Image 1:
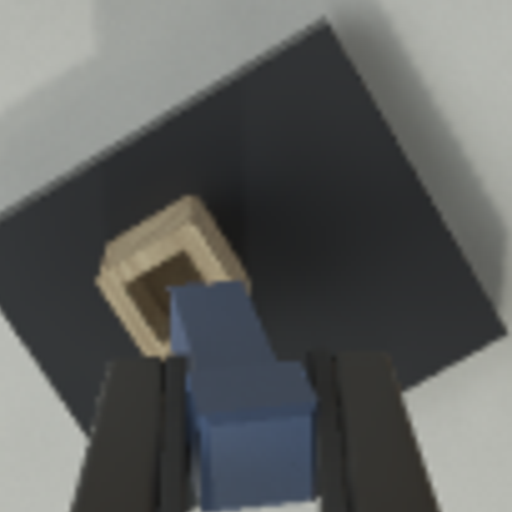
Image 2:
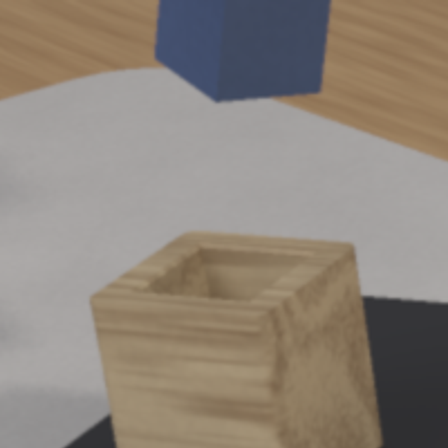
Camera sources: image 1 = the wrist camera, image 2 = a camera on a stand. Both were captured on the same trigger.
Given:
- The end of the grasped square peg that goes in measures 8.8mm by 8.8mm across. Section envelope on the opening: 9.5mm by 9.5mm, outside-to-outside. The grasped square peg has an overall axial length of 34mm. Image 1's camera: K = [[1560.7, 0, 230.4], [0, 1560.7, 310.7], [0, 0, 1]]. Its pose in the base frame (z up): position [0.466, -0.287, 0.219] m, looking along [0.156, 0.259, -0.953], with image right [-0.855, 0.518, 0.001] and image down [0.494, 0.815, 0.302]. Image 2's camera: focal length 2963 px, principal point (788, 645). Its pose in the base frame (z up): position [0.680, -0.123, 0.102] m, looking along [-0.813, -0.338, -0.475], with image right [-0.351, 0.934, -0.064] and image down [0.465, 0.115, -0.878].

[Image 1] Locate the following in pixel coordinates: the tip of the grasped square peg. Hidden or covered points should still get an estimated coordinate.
(206, 315)
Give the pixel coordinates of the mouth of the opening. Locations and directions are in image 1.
(173, 297)
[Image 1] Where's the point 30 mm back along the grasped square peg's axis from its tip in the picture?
(254, 444)
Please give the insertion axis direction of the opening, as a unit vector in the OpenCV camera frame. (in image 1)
[0.00, -0.30, 0.95]
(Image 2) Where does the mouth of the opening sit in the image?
(223, 271)
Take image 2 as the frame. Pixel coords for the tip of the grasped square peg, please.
(237, 76)
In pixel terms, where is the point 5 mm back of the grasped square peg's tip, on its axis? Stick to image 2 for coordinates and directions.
(243, 10)
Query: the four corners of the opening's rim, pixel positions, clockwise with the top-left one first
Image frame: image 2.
(134, 290), (200, 244), (311, 253), (247, 300)
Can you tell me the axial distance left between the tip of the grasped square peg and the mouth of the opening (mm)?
13 mm
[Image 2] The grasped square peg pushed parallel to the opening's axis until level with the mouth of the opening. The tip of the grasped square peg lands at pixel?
(264, 249)
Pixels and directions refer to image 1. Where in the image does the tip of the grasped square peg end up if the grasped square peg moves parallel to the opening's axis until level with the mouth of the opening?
(207, 283)
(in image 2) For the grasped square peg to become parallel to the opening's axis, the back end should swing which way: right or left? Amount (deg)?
left, 14 degrees
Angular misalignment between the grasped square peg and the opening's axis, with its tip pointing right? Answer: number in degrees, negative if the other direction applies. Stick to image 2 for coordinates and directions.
-14
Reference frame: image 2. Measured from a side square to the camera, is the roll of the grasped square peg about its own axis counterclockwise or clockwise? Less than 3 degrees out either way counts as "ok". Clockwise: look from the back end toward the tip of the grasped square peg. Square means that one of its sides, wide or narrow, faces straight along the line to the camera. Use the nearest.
counterclockwise
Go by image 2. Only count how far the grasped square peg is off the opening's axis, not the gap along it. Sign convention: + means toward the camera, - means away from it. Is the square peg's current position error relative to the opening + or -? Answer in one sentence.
The error is -.
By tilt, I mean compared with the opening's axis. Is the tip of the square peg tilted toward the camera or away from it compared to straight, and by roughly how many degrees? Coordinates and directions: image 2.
Away from the camera, 4°
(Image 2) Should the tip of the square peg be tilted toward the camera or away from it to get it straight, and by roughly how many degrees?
Toward the camera, 4°
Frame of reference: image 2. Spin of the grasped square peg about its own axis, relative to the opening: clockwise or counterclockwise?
clockwise
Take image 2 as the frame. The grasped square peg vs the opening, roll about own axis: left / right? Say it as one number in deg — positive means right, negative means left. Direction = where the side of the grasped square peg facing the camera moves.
-29
